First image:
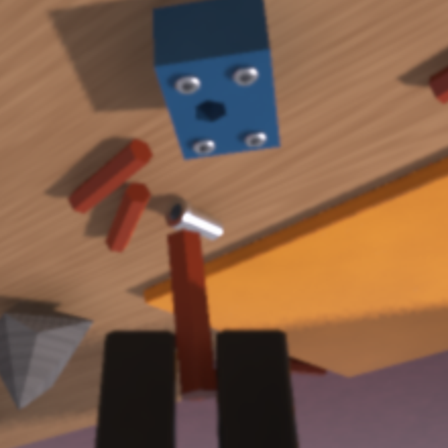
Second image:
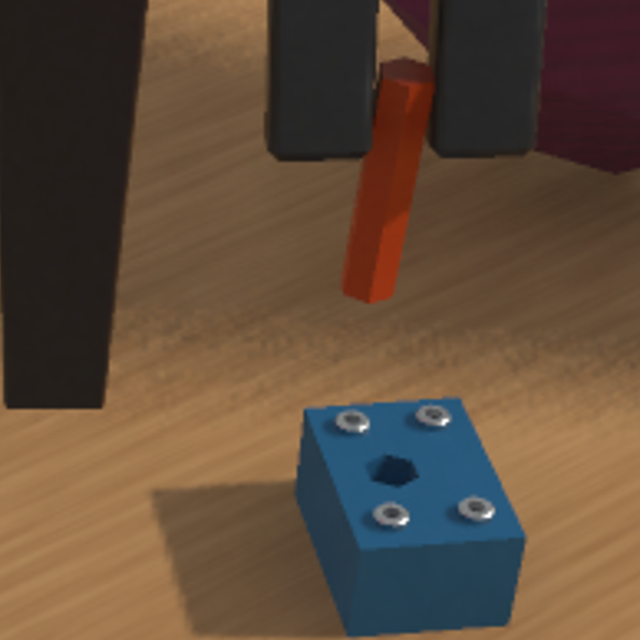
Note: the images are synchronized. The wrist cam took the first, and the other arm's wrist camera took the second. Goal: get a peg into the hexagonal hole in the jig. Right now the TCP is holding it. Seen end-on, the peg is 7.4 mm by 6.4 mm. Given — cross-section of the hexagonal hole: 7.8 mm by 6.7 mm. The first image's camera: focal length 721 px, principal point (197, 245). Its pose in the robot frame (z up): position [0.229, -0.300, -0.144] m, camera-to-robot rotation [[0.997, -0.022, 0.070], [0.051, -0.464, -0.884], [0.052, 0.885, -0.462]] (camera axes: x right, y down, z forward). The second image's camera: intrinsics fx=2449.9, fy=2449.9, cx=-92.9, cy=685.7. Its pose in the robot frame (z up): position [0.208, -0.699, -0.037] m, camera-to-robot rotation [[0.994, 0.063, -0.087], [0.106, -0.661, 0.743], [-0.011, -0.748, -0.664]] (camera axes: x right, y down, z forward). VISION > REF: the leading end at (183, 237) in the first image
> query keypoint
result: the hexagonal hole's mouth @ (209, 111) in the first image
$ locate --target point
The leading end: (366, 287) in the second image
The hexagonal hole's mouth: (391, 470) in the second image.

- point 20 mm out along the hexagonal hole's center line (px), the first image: (215, 191)
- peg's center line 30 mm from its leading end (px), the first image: (198, 389)
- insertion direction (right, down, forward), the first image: [-0.05, -0.89, 0.46]
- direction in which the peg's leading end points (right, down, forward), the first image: [-0.10, -0.89, 0.44]
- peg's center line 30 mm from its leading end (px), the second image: (406, 79)
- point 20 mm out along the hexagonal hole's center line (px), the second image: (409, 348)
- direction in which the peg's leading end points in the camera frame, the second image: [-0.03, 0.73, 0.68]
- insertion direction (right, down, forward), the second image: [0.01, 0.75, 0.66]
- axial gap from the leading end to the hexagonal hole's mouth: 29.7 mm
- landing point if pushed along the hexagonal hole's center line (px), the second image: (342, 472)
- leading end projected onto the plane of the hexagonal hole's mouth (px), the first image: (177, 114)
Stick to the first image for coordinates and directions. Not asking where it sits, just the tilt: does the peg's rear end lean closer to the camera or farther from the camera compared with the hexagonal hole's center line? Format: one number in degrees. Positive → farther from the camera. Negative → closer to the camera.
1
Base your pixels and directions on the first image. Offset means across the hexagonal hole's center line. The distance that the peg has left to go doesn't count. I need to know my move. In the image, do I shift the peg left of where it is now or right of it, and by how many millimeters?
Right of it, 6.9 mm
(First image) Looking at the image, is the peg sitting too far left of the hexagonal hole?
Yes
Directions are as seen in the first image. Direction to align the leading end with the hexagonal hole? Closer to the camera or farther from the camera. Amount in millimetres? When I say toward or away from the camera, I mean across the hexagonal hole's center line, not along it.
closer, 0.4 mm
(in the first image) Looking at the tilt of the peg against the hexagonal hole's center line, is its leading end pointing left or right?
left
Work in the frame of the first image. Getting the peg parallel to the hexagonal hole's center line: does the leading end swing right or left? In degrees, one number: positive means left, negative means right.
-3
